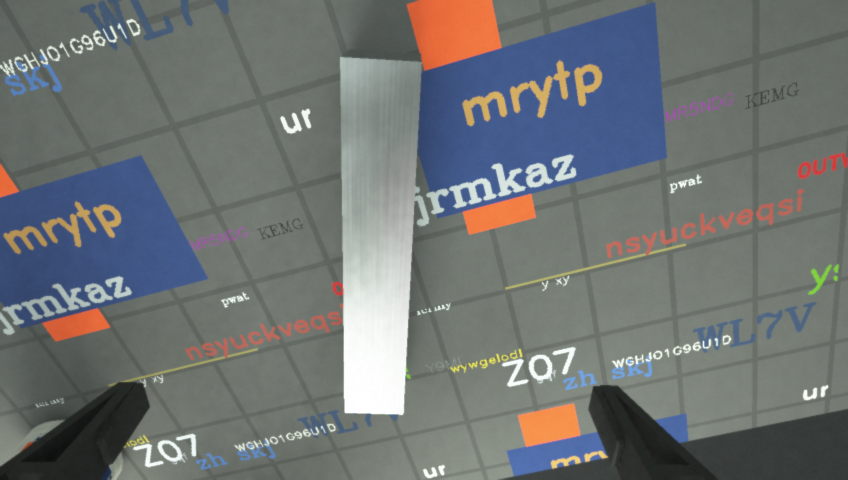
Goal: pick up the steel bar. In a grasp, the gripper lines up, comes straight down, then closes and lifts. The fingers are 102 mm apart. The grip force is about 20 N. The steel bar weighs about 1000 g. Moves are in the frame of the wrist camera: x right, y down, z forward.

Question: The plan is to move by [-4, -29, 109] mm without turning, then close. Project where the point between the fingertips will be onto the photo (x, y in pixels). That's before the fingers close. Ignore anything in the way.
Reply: [386, 254]

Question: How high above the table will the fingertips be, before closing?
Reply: 14 mm

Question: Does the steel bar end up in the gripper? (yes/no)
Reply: yes
